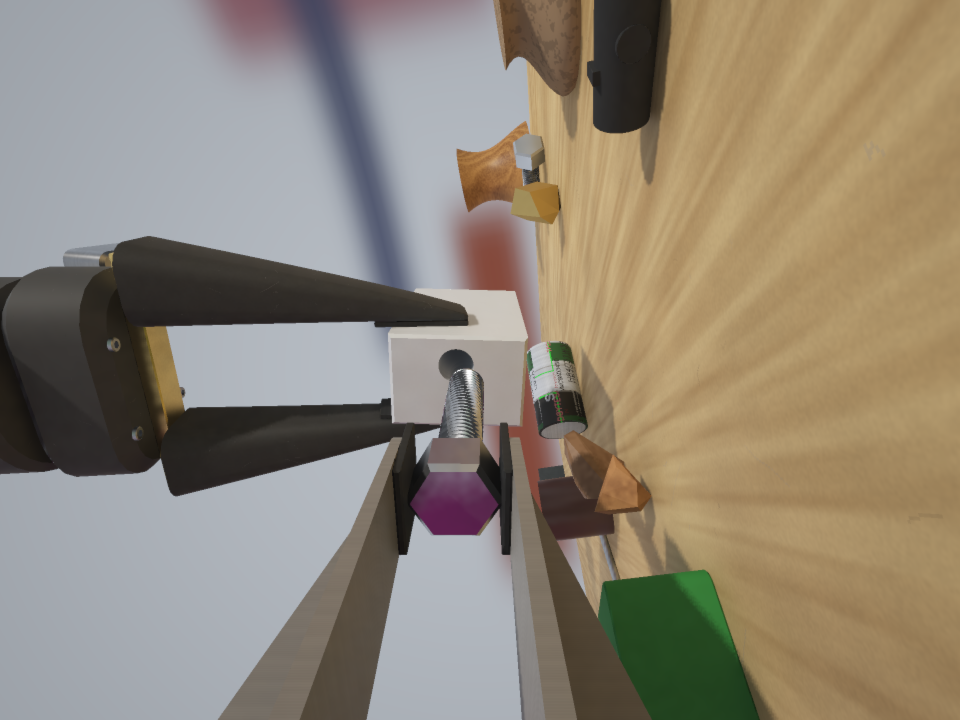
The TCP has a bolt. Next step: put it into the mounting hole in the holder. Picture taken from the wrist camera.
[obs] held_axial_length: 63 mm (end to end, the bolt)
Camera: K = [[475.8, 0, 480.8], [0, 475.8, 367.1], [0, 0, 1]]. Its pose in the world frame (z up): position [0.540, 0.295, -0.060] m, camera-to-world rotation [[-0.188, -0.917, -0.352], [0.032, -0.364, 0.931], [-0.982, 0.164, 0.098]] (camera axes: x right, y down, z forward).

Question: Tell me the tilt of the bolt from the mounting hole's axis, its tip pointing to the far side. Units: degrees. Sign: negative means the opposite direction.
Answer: 0
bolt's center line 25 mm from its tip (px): [462, 419]
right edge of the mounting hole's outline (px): [473, 367]
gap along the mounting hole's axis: 18.9 mm
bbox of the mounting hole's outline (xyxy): [438, 349, 473, 382]
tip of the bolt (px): [466, 383]
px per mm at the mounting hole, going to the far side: 2.5
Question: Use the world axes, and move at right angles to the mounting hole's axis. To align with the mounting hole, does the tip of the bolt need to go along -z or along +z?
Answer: +z
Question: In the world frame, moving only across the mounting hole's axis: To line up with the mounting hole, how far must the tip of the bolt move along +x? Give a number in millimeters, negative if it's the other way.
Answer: 0.0
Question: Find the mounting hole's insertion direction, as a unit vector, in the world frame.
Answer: [0.01, 1.00, 0.03]
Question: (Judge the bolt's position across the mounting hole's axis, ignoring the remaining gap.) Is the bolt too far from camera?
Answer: No
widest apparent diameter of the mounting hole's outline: 36 px
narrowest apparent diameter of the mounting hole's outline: 33 px
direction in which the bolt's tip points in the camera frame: [0.01, -0.37, 0.93]
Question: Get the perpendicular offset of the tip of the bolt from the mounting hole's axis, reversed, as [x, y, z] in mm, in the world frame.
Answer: [0.0, -0.1, 4.6]
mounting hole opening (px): [456, 365]
